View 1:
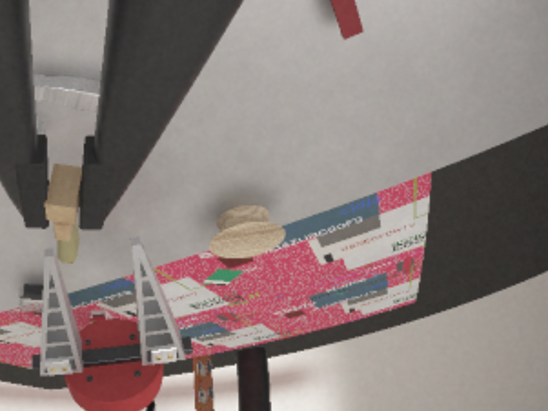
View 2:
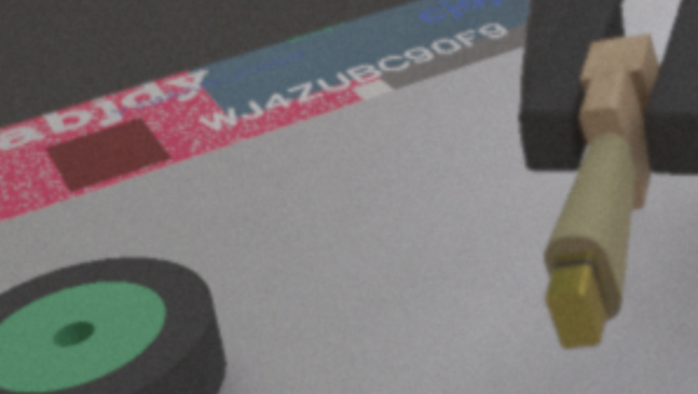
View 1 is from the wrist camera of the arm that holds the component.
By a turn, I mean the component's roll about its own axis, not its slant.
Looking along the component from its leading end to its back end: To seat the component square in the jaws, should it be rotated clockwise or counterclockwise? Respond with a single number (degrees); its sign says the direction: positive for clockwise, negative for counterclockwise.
+9
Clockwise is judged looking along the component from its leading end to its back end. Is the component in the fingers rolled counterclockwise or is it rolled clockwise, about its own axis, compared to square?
counterclockwise
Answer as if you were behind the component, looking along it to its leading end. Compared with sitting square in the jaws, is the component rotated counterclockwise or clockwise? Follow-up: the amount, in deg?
clockwise, 9 degrees
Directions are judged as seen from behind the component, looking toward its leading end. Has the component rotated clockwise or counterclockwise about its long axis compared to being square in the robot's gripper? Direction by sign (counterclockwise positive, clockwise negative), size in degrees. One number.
-9
